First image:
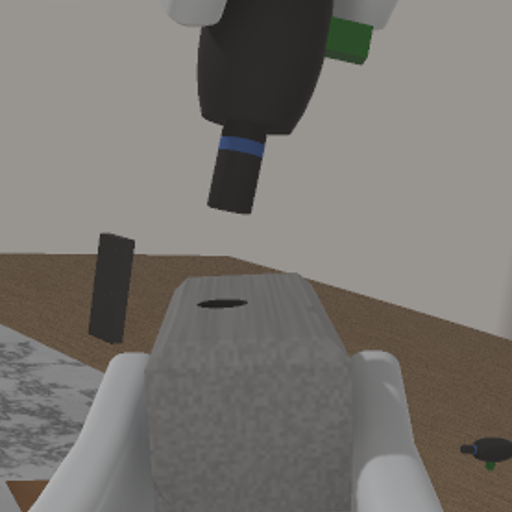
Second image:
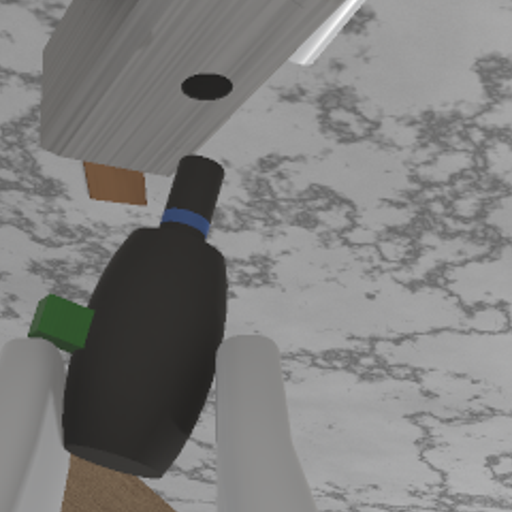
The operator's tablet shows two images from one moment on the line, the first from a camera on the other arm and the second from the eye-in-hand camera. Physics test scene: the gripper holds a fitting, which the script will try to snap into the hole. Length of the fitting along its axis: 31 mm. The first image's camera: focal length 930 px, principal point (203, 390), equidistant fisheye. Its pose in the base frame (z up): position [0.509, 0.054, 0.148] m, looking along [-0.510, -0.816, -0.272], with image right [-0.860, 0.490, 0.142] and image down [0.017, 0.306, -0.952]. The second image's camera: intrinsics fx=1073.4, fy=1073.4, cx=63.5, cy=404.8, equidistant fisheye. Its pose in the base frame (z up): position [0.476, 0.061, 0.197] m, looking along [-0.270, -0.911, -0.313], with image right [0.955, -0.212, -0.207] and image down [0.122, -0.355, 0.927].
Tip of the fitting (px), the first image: (228, 210)
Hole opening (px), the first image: (222, 303)
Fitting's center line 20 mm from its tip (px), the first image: (265, 29)
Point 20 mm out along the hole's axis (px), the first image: (212, 116)
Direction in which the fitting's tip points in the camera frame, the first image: [-0.20, 0.97, 0.13]
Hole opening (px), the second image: (207, 87)
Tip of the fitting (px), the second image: (202, 166)
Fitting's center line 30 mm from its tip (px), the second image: (115, 451)
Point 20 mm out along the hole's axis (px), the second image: (212, 262)
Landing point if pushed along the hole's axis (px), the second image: (199, 81)
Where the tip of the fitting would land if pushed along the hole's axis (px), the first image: (233, 304)
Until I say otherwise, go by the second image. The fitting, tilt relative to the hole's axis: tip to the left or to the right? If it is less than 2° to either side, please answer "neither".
Right
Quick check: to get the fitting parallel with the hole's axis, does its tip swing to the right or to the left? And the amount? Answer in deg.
Left, 16°
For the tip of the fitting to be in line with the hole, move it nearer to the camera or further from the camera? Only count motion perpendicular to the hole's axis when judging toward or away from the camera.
Further
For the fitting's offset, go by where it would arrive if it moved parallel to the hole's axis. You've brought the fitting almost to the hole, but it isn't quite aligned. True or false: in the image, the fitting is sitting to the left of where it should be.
True
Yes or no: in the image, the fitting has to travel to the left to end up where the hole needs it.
No
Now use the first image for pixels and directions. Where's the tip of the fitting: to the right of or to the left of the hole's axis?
Right
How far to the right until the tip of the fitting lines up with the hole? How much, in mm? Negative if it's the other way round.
-1
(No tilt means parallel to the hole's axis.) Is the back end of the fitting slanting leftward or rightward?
It slants rightward.
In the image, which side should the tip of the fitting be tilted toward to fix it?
Right
